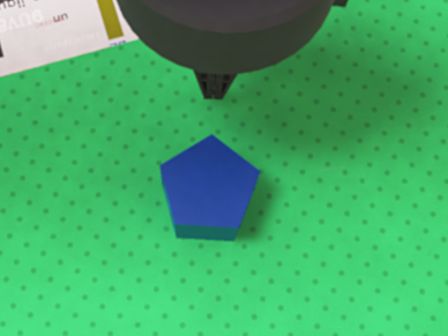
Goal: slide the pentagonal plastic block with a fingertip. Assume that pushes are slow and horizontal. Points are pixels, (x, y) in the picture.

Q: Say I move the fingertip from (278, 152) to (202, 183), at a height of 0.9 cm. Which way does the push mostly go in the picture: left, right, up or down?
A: left

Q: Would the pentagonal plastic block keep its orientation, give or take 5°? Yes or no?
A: No
